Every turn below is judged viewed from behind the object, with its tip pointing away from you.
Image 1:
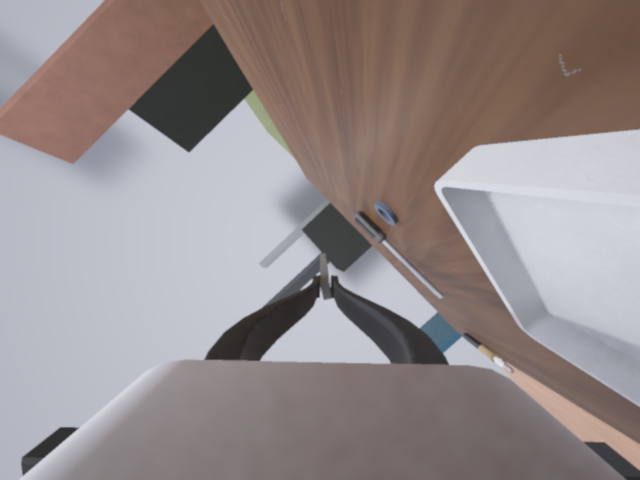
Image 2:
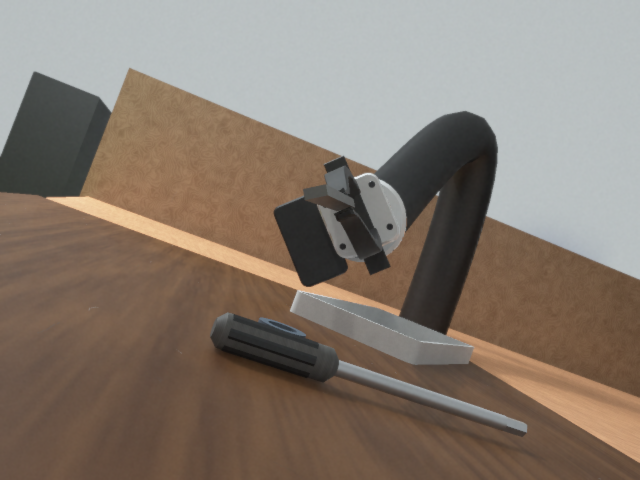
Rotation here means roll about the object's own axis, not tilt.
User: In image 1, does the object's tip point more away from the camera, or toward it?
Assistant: away

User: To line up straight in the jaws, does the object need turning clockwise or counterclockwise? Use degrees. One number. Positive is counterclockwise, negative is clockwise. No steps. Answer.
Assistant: -12.0
